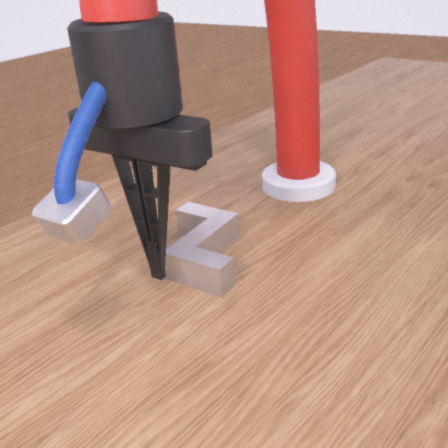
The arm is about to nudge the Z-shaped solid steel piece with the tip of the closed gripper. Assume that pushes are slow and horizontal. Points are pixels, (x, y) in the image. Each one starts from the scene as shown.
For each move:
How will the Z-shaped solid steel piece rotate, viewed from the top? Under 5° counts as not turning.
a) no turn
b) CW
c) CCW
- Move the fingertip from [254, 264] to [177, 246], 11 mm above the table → b
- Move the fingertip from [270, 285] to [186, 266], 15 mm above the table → b
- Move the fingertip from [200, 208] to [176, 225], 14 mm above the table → c
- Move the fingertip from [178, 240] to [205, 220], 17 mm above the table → b
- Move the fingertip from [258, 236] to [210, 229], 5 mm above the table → c
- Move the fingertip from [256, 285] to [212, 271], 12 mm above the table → b
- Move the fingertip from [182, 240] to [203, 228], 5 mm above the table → b
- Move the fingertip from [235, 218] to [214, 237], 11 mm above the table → a
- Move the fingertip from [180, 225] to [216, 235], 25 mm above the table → b
